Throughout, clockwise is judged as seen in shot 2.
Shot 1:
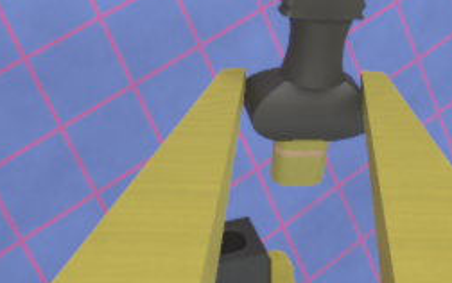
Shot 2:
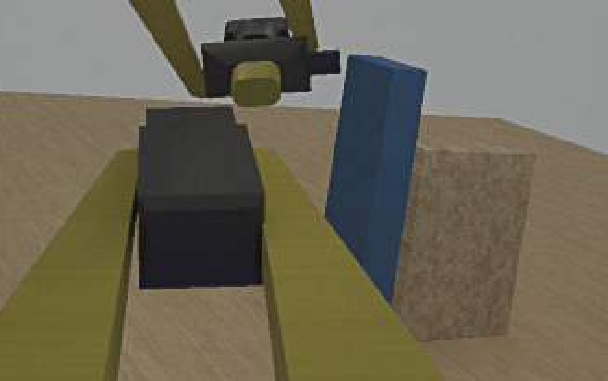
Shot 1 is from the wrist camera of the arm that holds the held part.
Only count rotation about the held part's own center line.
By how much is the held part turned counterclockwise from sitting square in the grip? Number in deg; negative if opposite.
-15.7
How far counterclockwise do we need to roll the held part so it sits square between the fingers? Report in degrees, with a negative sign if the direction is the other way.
15.7
